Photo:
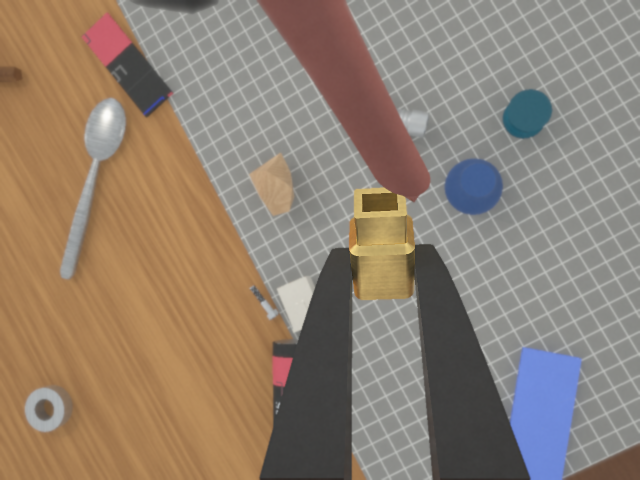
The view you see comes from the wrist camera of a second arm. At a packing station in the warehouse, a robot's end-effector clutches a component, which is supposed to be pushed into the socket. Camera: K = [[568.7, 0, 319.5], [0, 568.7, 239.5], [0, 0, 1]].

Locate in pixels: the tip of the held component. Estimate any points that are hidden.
(407, 186)

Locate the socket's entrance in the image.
(379, 202)

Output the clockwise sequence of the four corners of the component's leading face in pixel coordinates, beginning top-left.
(401, 169), (427, 185), (414, 203), (388, 186)

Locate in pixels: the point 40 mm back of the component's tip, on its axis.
(330, 50)

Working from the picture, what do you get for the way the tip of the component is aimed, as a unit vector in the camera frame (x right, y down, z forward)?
[0.34, 0.26, 0.90]

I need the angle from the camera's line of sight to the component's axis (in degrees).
24°

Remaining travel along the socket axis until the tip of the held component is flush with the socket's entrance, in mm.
6.1 mm

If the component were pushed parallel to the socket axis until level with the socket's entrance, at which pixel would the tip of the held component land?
(407, 211)

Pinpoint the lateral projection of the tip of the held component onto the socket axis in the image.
(378, 176)

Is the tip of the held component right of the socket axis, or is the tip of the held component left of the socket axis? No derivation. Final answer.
Right

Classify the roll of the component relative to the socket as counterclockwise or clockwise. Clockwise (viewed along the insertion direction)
Clockwise

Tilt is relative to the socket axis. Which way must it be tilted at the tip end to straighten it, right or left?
left

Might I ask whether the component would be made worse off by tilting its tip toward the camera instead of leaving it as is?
No
